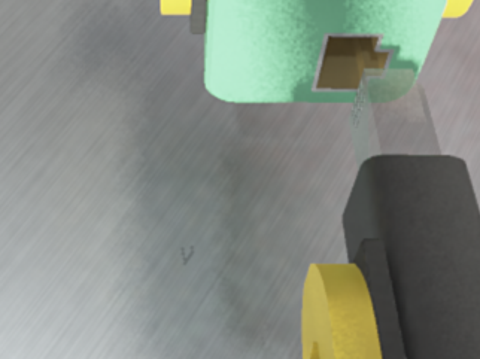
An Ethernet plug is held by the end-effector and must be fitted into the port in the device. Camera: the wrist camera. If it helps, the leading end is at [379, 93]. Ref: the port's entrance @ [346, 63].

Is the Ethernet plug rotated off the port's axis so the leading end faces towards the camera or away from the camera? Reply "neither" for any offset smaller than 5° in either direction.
neither
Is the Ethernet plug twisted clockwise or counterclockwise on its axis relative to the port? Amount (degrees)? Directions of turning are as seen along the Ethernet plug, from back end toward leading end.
0°
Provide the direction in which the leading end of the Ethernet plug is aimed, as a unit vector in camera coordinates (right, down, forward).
[0.00, -0.74, 0.68]
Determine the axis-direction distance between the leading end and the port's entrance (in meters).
0.006 m
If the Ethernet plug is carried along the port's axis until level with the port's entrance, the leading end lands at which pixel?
[371, 58]
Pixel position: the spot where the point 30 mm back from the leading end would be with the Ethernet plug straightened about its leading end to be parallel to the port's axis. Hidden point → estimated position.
[426, 307]
